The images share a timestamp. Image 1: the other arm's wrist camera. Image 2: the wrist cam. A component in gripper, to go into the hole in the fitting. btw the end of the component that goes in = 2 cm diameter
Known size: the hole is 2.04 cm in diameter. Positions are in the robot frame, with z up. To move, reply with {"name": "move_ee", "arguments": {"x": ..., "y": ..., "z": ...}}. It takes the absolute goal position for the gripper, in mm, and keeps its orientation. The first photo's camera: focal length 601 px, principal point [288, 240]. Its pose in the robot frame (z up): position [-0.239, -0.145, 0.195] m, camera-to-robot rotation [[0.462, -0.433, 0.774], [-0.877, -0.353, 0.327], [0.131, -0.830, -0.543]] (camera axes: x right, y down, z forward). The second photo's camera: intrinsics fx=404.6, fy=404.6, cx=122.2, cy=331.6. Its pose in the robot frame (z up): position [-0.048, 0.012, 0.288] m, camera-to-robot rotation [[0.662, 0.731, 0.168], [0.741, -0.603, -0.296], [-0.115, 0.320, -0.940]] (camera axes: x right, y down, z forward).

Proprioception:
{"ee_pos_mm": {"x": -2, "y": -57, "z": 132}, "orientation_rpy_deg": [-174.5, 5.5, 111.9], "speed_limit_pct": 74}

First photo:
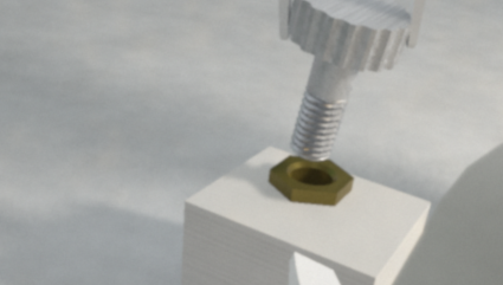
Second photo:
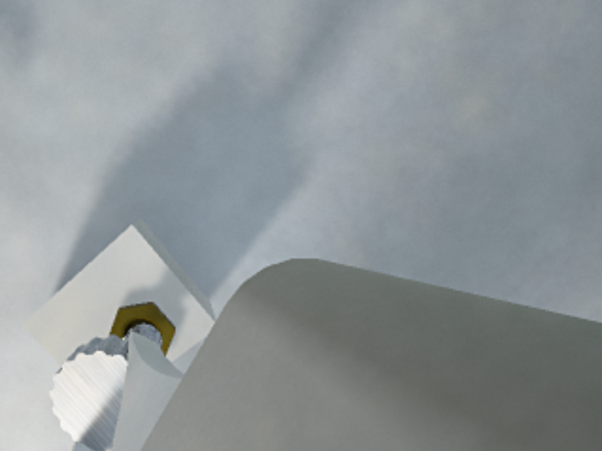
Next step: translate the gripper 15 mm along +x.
{"name": "move_ee", "arguments": {"x": 13, "y": -57, "z": 132}}
